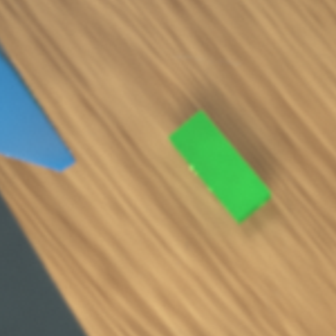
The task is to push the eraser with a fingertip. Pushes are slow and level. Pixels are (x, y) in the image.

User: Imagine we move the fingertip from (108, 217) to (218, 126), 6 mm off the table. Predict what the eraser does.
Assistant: It slides, and turns clockwise by about 45° (seen from above).

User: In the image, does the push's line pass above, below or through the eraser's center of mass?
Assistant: Above it

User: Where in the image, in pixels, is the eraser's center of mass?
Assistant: (220, 168)
